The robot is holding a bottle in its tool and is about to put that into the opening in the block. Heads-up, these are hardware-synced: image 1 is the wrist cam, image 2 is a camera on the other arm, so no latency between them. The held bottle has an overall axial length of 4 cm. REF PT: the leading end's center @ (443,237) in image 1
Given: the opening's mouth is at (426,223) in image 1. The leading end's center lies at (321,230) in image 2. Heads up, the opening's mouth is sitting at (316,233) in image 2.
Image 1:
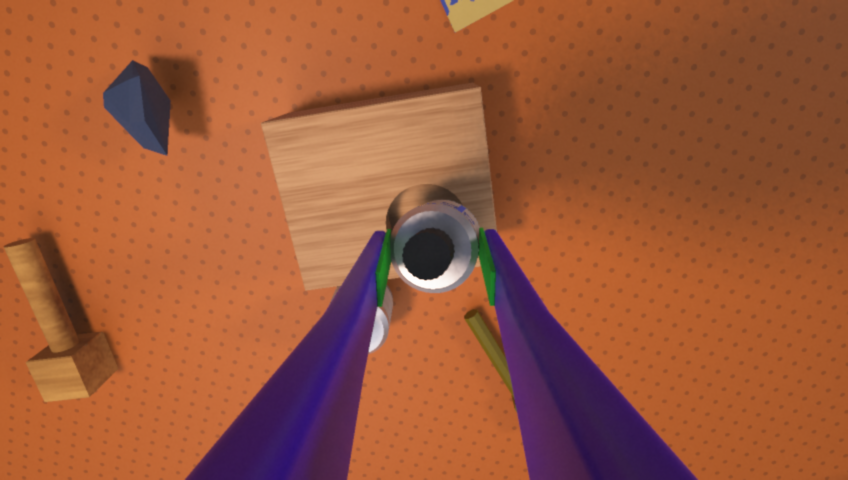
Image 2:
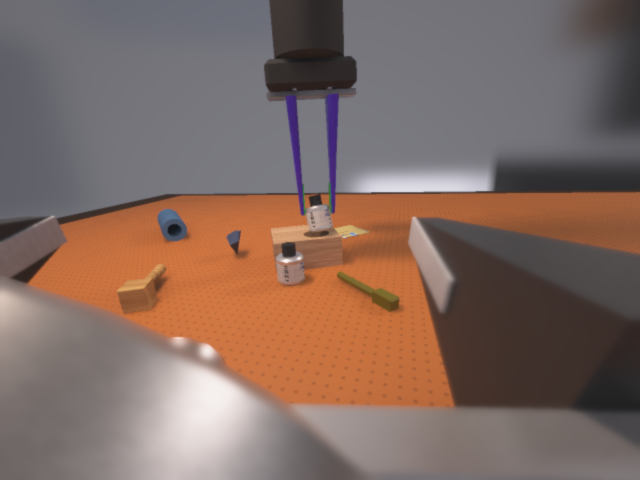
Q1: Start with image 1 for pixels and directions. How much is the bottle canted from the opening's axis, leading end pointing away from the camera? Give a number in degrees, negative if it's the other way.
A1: 12
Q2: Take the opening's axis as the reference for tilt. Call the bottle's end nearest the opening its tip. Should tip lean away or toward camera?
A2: toward
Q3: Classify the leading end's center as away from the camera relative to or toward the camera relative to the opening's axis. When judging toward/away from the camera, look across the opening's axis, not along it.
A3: Away
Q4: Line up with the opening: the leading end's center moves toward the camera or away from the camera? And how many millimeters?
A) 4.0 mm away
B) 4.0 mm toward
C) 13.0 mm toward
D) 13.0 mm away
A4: B
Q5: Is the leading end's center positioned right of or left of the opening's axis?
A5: Right
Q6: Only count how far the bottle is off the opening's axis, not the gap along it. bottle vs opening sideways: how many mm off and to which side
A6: 6.0 mm, right
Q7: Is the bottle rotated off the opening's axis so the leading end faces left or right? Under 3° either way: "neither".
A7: Right
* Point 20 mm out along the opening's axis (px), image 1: (425,242)
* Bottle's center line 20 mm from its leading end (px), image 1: (435,246)
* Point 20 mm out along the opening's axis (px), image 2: (315,216)
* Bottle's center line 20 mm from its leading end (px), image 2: (318,213)
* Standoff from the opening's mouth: 4.5 mm
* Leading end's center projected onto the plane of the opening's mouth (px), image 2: (321,234)
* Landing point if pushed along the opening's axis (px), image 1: (442,233)
